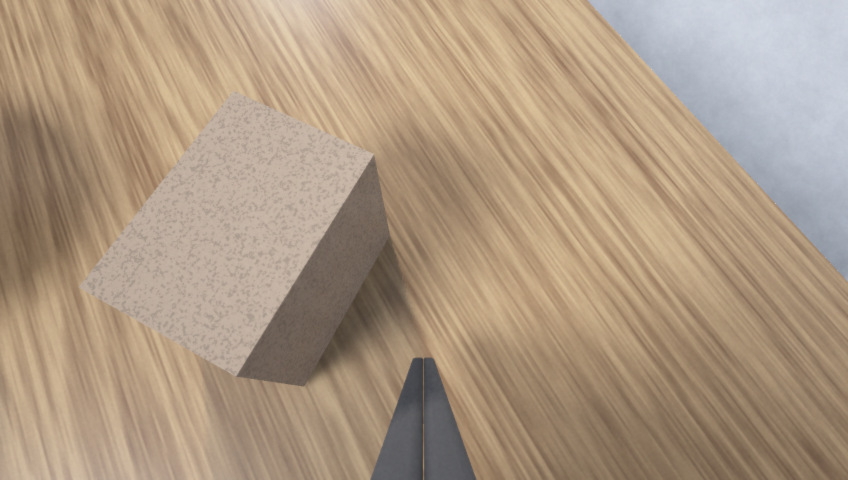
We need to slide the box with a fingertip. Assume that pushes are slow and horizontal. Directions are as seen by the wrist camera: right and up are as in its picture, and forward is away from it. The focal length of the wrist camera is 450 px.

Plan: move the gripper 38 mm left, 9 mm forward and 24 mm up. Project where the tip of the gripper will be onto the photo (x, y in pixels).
(307, 283)

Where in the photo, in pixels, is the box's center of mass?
(272, 254)

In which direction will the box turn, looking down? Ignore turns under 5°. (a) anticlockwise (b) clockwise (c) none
c
